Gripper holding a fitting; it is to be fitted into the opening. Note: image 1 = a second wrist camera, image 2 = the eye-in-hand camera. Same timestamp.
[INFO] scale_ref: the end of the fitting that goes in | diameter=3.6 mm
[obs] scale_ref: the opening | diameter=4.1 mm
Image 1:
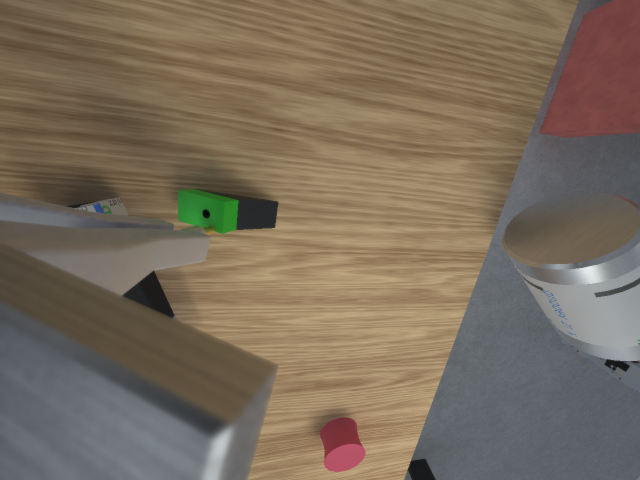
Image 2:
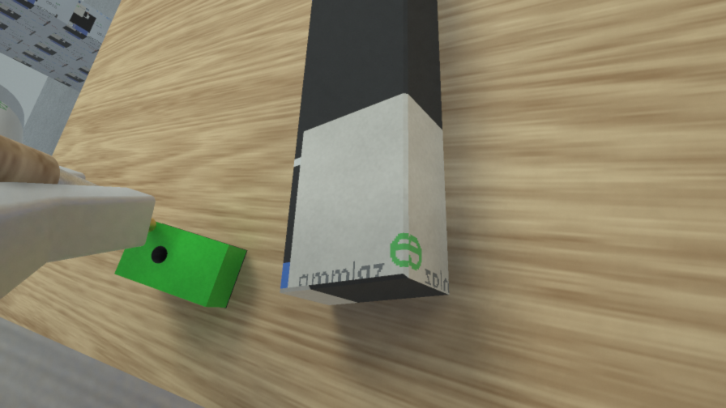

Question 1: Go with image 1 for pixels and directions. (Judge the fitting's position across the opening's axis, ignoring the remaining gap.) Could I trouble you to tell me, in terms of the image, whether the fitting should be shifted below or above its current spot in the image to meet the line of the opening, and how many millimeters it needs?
Above, 7.2 mm
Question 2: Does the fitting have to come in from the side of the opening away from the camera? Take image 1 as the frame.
No
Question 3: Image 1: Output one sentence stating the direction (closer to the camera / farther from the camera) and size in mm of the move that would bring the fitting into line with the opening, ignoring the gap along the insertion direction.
Move it 1.9 mm farther from the camera.
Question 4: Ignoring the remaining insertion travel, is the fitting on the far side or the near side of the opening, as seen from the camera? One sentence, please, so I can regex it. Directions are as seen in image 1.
It is on the near side.
